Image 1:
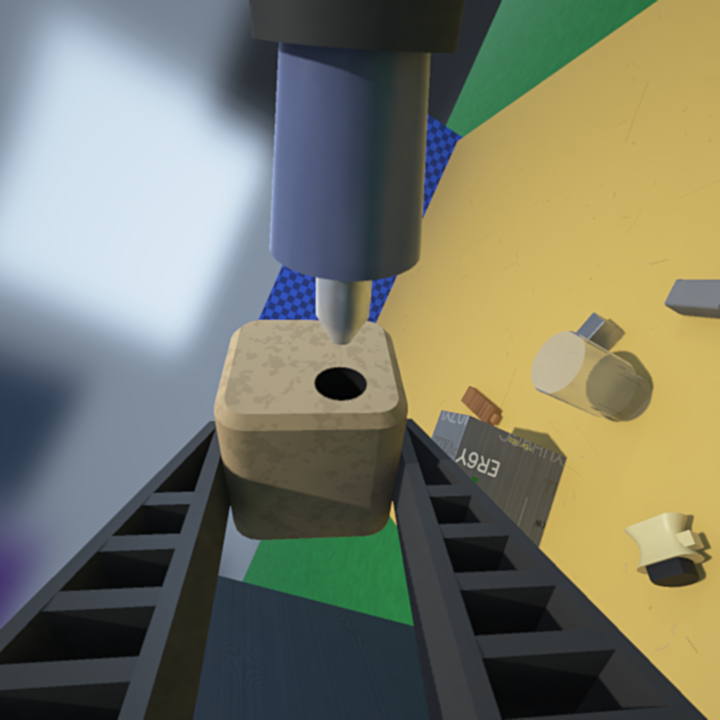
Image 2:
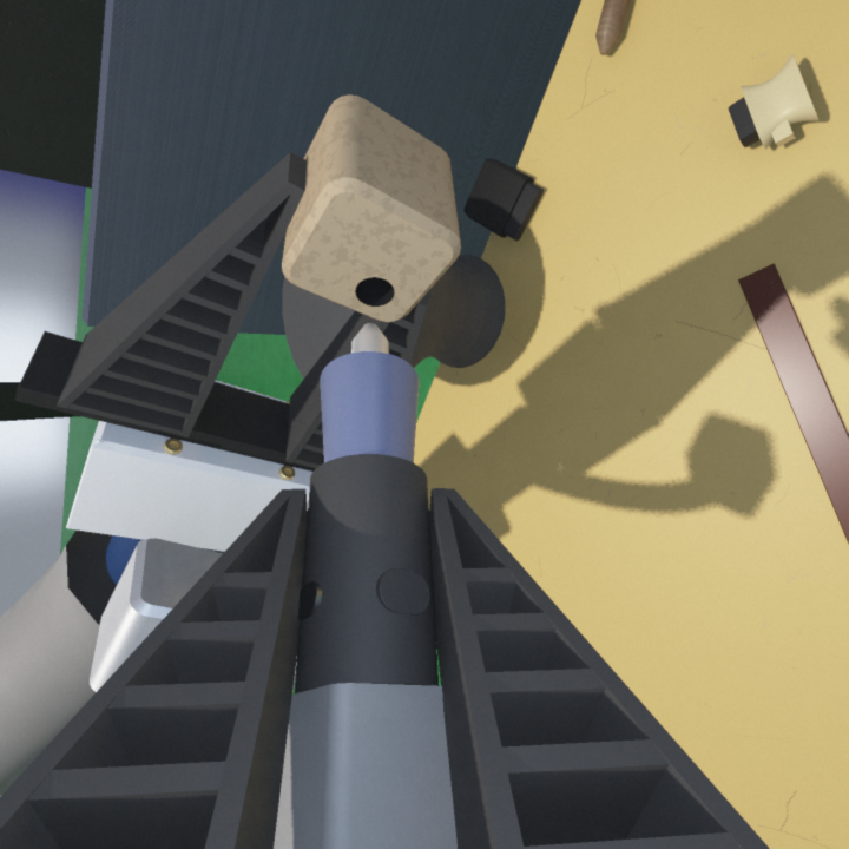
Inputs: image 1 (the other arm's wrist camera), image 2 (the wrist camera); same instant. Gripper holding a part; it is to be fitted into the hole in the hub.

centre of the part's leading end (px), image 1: (341,339)
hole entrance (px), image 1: (340,383)
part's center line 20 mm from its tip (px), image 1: (348,193)
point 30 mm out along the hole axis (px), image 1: (350,180)
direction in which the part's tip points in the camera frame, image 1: [-0.06, 0.80, 0.60]
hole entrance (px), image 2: (374,292)
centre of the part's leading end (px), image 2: (370,328)
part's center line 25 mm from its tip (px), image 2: (369,436)
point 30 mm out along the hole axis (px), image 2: (374,413)
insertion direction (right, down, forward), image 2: [-0.04, -0.84, 0.54]
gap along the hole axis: 9.0 mm
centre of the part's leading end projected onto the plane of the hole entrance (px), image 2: (370,295)
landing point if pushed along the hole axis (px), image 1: (339,388)
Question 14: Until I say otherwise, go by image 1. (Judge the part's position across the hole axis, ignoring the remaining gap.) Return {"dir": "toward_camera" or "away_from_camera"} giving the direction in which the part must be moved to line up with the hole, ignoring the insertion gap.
{"dir": "away_from_camera"}
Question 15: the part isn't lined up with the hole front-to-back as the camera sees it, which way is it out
forward, toward the camera
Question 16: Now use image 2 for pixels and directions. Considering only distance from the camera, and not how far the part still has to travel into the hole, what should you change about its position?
Move it closer to the camera
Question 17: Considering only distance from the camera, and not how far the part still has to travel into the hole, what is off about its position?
It is too far from the camera
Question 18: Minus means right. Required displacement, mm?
-0.9 mm
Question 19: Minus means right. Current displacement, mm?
0.9 mm
